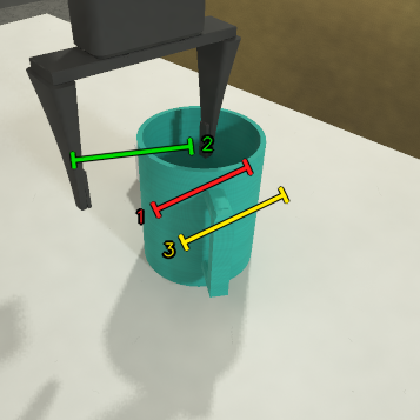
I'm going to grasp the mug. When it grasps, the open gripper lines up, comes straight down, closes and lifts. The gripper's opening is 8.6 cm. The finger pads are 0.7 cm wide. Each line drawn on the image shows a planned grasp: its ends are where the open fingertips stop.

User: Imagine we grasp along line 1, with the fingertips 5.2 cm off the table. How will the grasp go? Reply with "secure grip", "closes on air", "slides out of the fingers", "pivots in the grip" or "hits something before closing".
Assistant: hits something before closing
